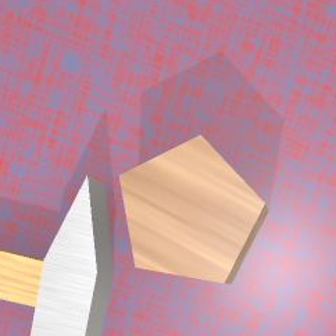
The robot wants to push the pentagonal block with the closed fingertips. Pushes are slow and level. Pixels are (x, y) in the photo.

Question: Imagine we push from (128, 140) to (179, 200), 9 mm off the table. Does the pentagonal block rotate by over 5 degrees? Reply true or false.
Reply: false
